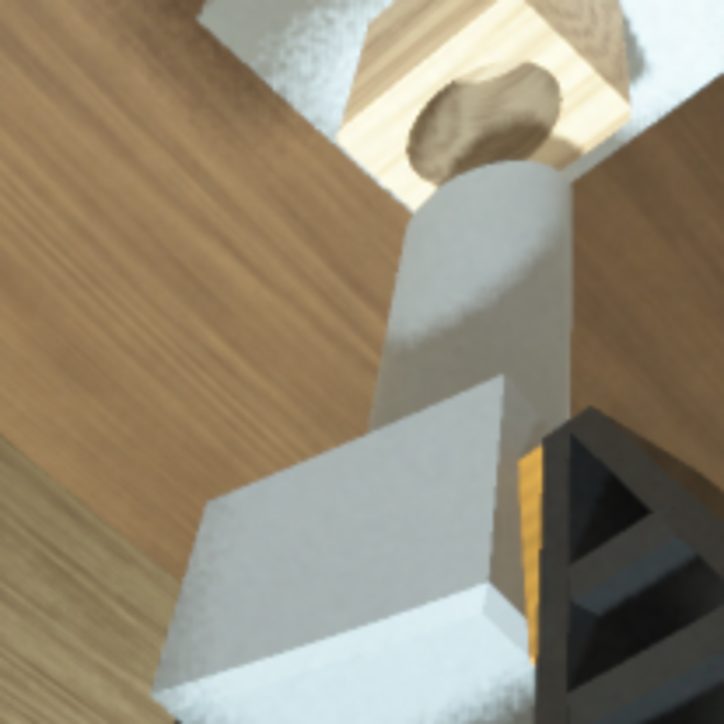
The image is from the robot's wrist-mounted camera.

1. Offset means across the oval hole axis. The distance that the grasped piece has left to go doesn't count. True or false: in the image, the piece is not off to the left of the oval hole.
True
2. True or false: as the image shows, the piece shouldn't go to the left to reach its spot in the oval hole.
False
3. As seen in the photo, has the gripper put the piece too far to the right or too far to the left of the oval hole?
It has put it too far to the right.
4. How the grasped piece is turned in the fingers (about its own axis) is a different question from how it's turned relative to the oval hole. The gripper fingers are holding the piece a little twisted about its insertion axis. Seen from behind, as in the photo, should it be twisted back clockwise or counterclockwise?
Counterclockwise
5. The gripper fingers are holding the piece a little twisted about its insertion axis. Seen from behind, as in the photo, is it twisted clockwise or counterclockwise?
Clockwise
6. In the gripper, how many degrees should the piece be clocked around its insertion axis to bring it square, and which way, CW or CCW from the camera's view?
13.9° CCW
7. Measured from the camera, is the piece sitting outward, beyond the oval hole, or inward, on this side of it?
Outward
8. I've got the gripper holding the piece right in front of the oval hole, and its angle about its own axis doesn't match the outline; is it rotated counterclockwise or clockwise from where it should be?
It's rotated 9.4° clockwise from where it should be.
